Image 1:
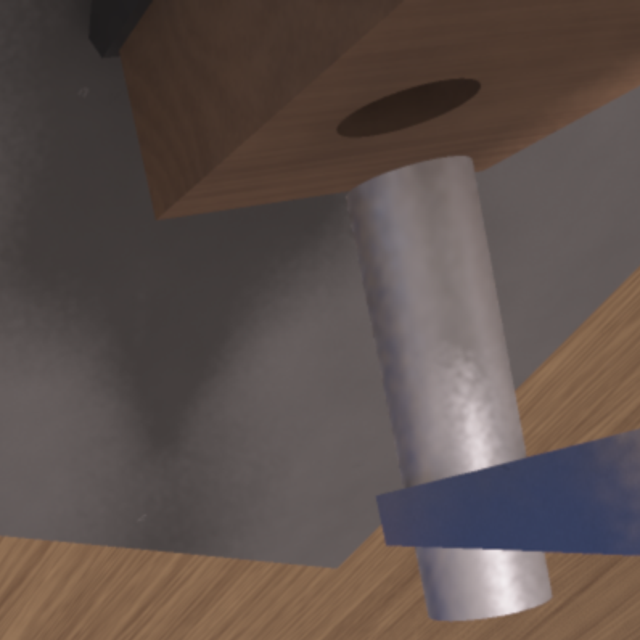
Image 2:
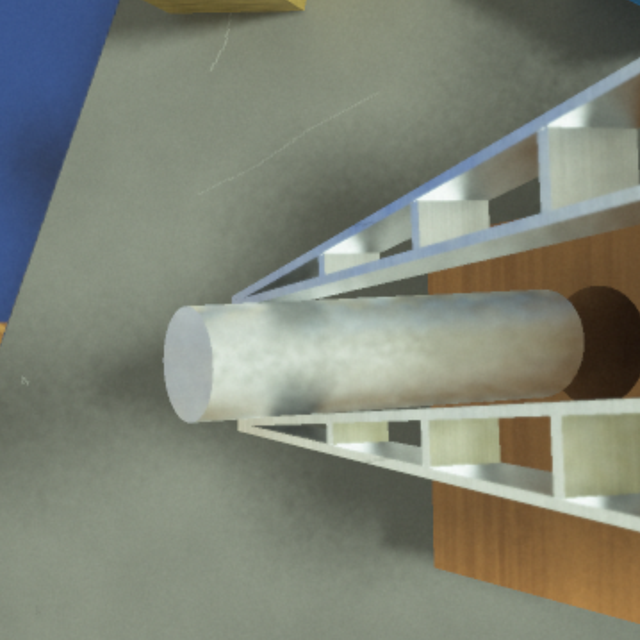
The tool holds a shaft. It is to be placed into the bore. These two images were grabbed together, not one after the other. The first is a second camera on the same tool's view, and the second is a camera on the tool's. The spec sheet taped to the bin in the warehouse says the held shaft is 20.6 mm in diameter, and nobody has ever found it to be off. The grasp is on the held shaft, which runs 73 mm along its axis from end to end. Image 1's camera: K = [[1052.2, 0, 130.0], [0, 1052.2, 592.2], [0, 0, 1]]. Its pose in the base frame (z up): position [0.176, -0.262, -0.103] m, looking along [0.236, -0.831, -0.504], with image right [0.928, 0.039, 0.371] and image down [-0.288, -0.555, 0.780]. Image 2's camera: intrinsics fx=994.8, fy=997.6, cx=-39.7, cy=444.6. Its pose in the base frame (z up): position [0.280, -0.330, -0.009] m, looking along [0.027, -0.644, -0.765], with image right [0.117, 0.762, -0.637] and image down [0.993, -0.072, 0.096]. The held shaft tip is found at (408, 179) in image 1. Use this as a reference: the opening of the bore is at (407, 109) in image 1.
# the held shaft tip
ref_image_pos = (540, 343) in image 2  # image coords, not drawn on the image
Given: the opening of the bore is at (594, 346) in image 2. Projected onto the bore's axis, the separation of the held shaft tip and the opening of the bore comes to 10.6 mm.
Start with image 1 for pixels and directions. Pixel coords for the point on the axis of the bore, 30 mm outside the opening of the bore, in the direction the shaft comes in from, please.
(442, 293)

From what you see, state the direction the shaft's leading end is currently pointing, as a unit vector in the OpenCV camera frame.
[-0.22, -0.97, -0.11]

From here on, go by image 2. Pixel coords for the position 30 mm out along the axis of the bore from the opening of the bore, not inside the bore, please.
(457, 354)

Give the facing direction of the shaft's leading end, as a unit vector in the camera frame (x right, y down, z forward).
[0.98, -0.07, 0.20]

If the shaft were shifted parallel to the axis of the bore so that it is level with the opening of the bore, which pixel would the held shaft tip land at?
(587, 340)

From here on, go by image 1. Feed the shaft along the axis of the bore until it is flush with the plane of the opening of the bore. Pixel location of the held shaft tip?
(395, 114)

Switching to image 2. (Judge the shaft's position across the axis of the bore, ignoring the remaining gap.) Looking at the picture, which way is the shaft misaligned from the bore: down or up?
Up

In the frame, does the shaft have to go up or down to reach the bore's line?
It has to go down in the frame.

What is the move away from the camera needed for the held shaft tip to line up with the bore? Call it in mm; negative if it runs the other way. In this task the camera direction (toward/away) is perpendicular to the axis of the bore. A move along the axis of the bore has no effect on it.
-1.7
